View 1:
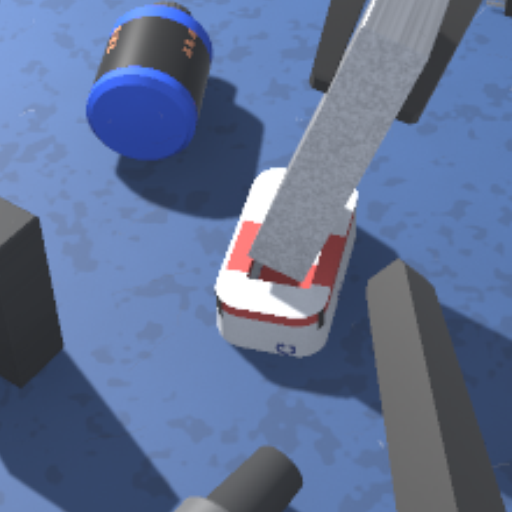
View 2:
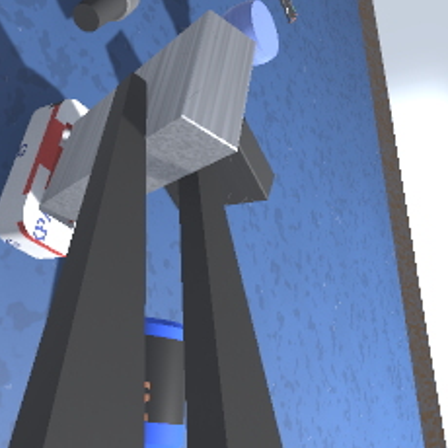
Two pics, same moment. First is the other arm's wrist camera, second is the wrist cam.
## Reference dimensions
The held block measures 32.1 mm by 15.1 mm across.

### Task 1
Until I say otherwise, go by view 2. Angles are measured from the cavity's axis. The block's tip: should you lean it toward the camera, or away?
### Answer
toward
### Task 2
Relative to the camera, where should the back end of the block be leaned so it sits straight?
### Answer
Away from the camera
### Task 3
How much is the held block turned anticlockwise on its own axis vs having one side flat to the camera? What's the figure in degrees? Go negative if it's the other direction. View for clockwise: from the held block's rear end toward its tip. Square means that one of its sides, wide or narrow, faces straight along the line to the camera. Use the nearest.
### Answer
32.2
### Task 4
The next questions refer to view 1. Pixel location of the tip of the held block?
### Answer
(292, 228)
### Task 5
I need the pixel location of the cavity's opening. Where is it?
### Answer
(292, 237)
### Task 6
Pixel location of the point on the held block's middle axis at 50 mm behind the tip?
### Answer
(365, 89)
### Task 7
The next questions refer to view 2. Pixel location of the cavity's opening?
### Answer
(69, 174)
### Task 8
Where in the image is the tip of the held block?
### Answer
(77, 172)
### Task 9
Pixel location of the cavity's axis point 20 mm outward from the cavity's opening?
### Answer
(114, 164)
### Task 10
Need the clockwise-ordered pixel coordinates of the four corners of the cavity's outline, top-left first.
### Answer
(67, 121), (97, 145), (72, 230), (37, 208)
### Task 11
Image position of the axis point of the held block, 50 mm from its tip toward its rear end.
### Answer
(158, 118)
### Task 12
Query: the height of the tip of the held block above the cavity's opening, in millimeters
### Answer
3 mm
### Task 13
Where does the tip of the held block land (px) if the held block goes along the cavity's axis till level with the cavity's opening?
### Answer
(70, 173)
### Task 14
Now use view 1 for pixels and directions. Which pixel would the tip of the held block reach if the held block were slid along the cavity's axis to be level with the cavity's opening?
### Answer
(292, 237)
